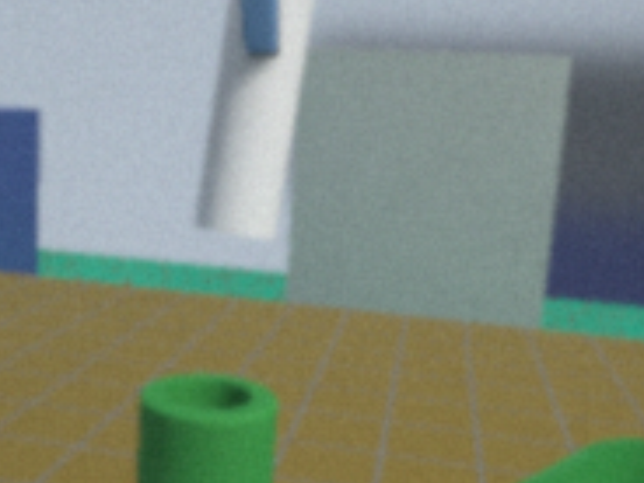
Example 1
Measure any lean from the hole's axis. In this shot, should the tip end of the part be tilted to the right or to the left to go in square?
It should be tilted to the right.
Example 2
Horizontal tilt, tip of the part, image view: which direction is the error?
Left
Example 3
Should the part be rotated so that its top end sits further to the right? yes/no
no
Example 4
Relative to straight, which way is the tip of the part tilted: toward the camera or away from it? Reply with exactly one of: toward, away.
toward
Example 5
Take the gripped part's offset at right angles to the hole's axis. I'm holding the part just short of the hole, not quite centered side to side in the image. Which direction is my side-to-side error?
Rightward.
